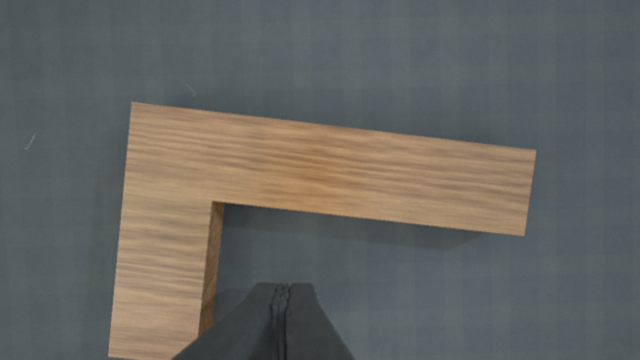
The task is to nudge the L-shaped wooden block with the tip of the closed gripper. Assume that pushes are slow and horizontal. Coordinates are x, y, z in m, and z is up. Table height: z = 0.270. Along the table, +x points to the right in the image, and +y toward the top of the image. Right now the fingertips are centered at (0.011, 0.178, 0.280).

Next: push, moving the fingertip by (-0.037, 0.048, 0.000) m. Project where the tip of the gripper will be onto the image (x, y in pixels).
(170, 169)

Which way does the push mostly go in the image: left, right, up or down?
up

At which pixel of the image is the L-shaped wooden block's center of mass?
(282, 200)

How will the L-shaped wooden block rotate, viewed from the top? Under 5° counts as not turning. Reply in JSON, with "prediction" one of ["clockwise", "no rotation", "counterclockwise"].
{"prediction": "clockwise"}
